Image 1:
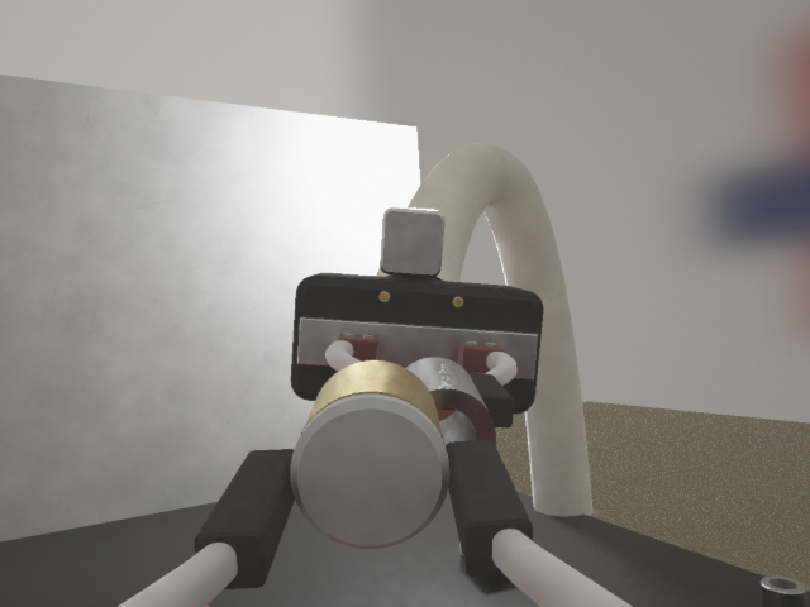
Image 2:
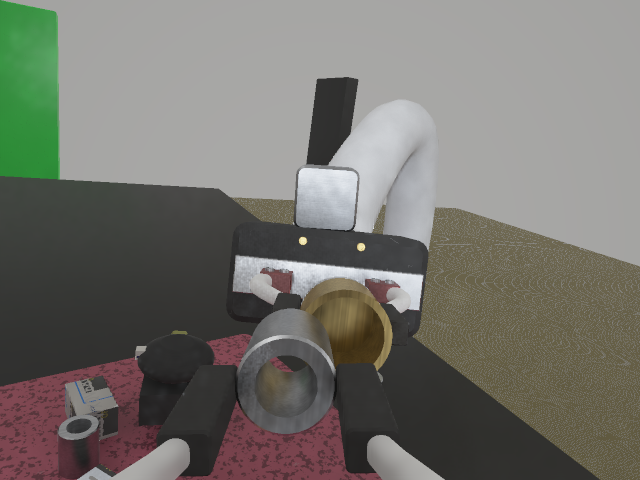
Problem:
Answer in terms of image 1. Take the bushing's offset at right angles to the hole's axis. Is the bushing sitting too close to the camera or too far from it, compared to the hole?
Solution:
Too far
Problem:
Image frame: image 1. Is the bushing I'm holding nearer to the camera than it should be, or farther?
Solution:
It's farther than it should be.
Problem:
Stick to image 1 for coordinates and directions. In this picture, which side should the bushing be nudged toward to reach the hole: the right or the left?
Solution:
It should be nudged toward the left.
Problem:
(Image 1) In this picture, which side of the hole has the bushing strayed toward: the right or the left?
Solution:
It has strayed toward the right.
